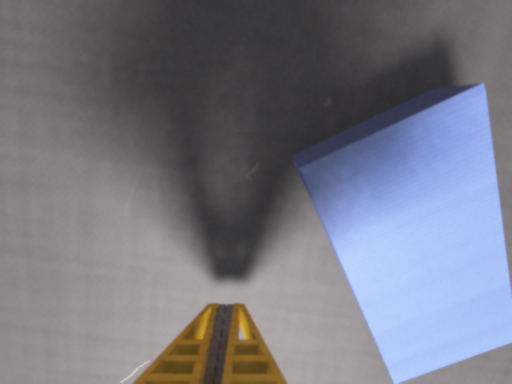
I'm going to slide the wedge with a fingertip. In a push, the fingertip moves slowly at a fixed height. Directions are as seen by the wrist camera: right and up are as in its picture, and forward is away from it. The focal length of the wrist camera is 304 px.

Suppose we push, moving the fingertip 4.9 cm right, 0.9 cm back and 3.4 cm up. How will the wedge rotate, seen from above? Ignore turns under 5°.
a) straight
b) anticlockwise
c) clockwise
c

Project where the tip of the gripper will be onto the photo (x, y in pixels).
[390, 208]
